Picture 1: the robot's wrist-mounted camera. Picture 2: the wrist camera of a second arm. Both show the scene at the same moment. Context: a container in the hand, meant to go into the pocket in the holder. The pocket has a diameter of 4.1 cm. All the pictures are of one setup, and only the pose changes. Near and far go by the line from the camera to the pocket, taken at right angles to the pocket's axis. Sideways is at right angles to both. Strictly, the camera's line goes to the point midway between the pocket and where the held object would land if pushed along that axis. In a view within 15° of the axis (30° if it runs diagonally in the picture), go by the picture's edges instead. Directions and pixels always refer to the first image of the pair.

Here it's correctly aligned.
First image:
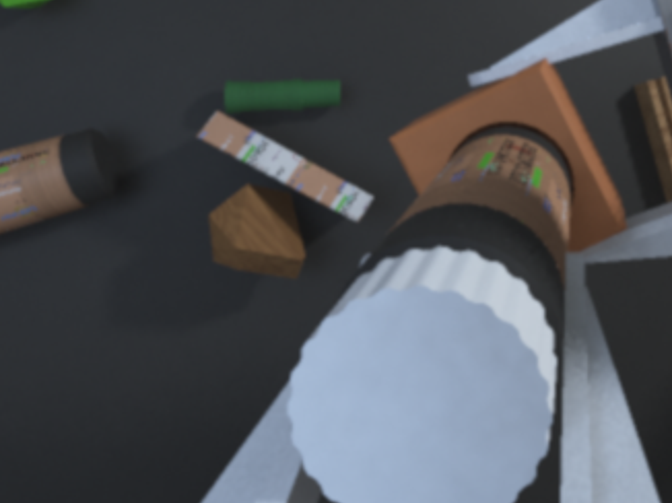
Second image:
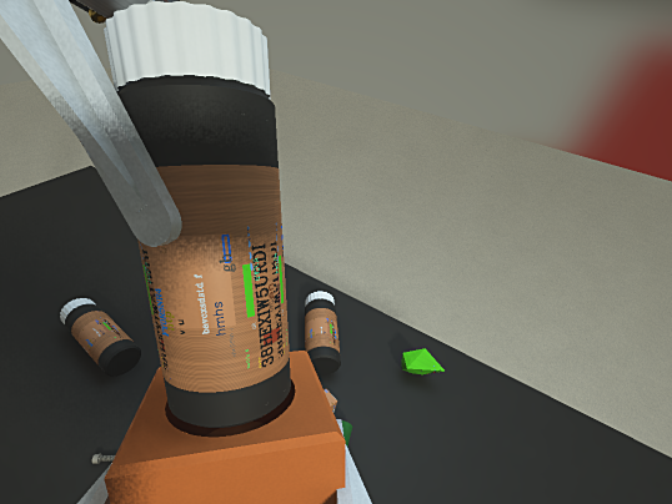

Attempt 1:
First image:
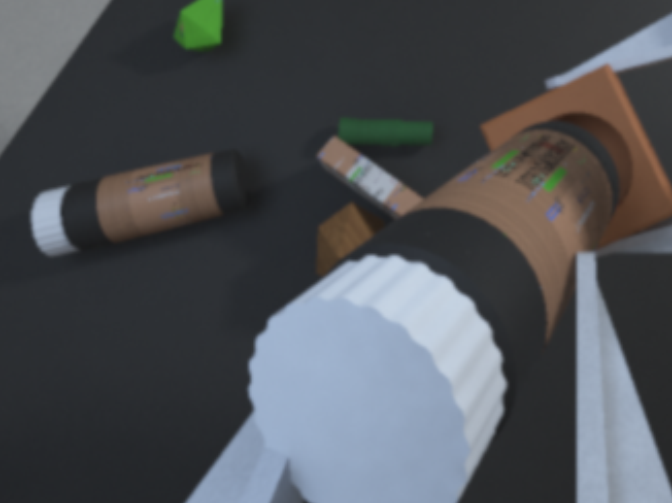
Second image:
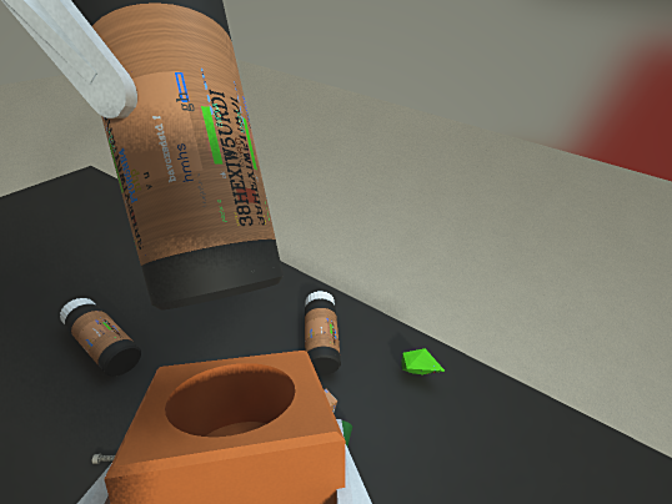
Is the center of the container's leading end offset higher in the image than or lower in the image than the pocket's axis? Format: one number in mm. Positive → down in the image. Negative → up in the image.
0.0
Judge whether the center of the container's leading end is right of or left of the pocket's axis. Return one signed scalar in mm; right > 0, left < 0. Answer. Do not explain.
-0.6

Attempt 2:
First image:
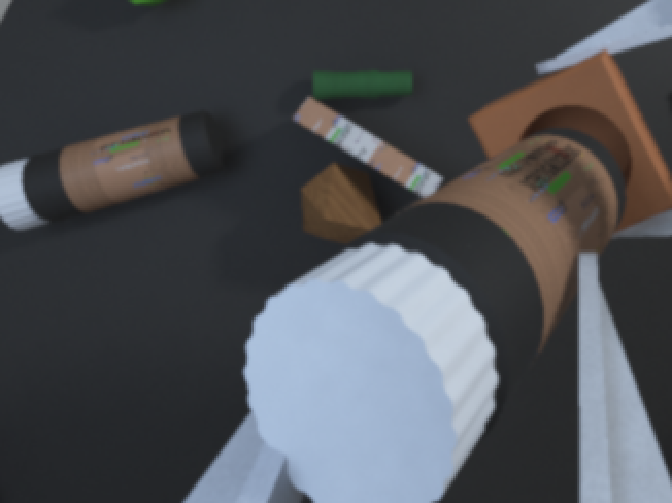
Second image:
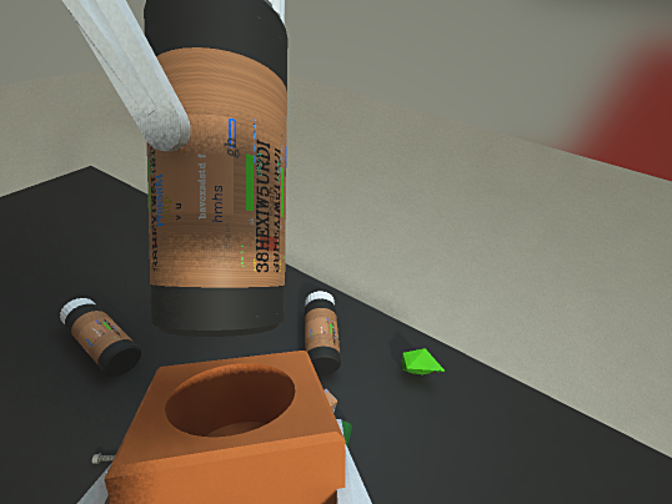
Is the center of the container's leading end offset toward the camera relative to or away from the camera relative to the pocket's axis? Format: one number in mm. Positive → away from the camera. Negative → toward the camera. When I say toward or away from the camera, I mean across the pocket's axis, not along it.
0.7
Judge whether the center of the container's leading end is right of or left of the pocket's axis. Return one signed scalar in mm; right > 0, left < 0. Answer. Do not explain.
0.8

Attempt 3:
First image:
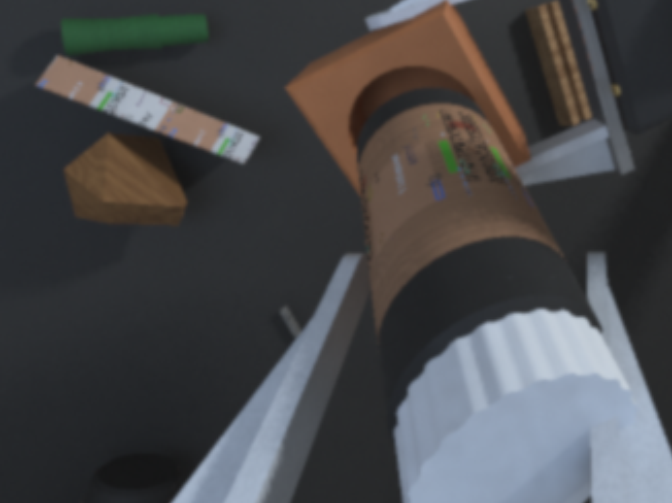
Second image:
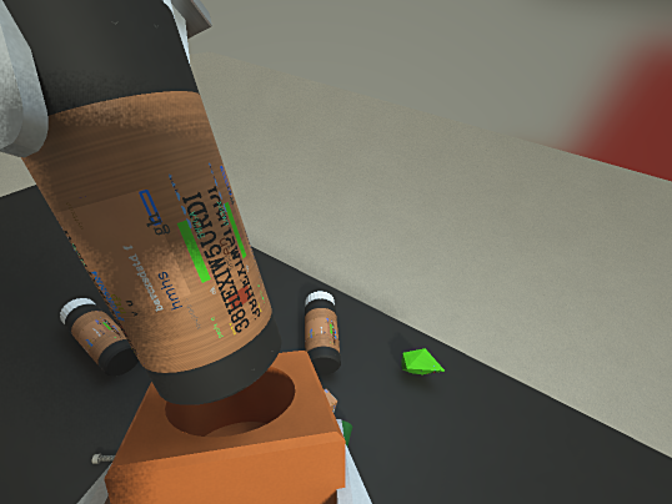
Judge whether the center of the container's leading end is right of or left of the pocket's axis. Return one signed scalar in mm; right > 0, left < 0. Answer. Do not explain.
3.4
